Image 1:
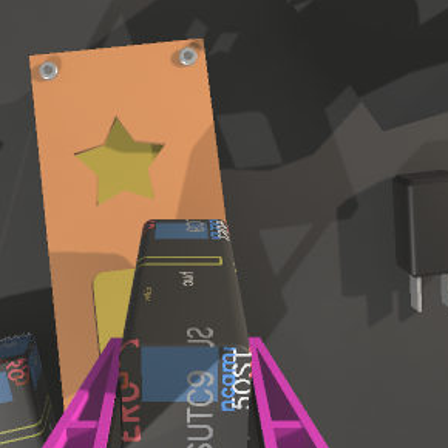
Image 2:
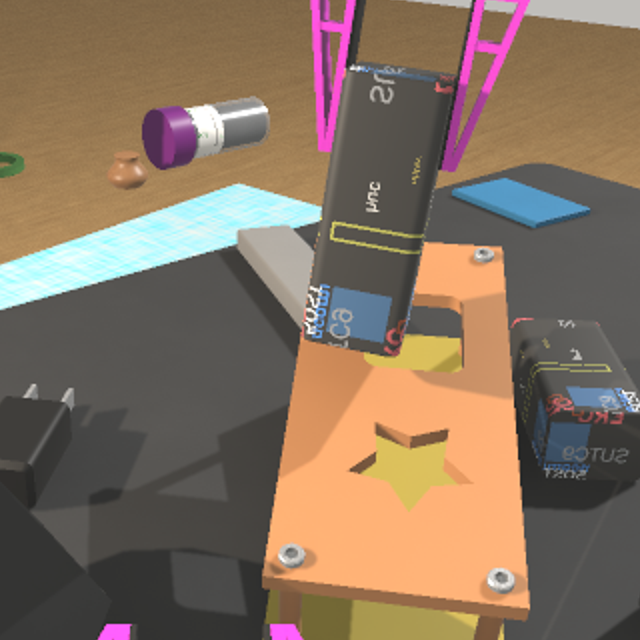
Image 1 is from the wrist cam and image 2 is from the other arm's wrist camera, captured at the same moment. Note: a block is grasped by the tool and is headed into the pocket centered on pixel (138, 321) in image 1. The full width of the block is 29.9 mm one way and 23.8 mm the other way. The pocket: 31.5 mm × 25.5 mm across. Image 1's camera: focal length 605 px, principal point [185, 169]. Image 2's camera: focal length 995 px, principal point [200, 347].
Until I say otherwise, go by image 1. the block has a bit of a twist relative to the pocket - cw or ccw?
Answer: cw
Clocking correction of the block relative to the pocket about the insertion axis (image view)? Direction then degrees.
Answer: CCW 6 deg
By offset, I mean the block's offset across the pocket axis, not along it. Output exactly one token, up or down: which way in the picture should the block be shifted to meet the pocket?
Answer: down
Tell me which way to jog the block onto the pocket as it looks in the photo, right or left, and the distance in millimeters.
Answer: Left, 13 millimeters
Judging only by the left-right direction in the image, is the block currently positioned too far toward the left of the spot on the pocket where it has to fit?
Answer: No
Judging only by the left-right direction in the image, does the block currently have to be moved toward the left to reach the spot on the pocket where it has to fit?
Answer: Yes
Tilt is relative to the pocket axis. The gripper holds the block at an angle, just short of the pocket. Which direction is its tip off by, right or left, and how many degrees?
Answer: Right, 3 degrees
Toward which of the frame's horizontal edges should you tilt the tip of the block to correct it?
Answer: Toward the bottom edge
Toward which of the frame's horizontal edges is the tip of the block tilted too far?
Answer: Toward the top edge
